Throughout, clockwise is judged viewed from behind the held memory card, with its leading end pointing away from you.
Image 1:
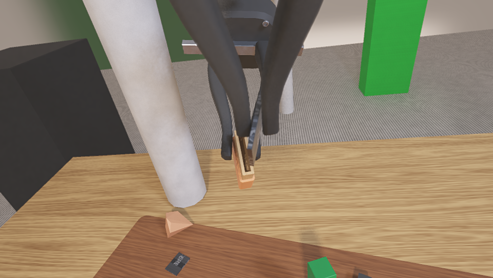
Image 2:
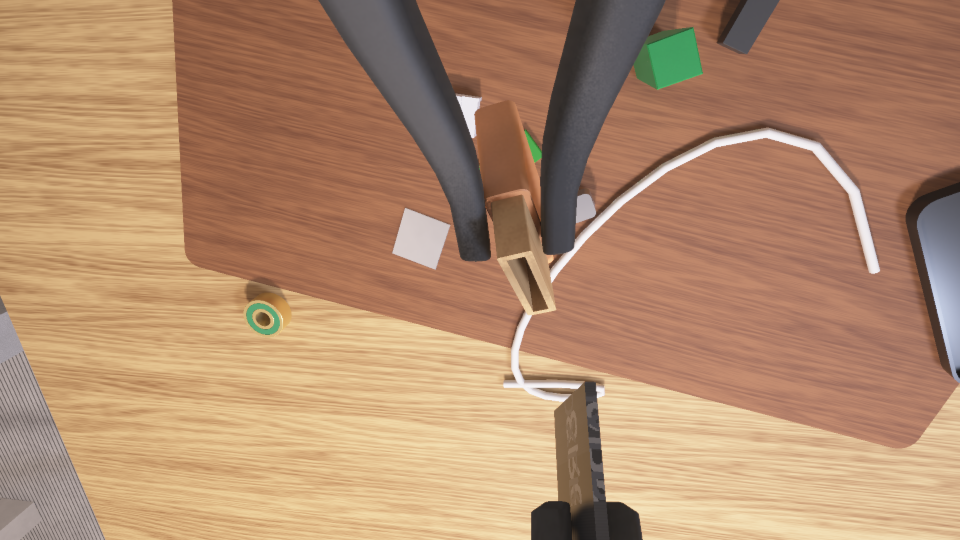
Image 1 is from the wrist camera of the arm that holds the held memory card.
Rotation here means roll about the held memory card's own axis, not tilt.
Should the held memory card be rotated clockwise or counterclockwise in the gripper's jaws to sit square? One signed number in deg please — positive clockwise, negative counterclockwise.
-16
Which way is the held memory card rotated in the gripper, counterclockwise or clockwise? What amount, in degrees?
16 deg clockwise
